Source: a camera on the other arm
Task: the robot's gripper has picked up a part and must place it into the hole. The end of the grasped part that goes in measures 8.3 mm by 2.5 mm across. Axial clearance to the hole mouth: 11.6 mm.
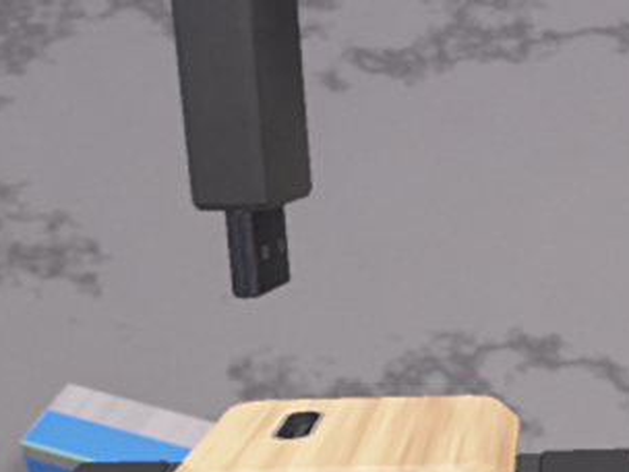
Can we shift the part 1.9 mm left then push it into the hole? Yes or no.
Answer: No. That move goes the wrong way. Twist the part 10 deg counterclockwise, as seen from its tail end. Move the part 1.9 mm right. Then slide it straight in.
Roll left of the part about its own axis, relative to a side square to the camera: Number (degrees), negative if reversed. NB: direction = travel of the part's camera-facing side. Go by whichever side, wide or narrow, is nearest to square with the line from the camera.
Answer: 22
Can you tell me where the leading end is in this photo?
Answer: [262, 289]
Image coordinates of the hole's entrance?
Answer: [298, 425]
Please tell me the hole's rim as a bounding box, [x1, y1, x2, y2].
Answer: [275, 412, 320, 439]
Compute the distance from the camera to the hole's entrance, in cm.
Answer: 12.3 cm
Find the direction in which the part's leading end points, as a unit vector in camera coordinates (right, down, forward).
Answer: [0.02, 0.95, 0.31]
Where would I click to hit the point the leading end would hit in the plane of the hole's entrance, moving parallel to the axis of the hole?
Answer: [275, 427]
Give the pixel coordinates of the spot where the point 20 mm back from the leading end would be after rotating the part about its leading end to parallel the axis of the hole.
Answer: [238, 31]
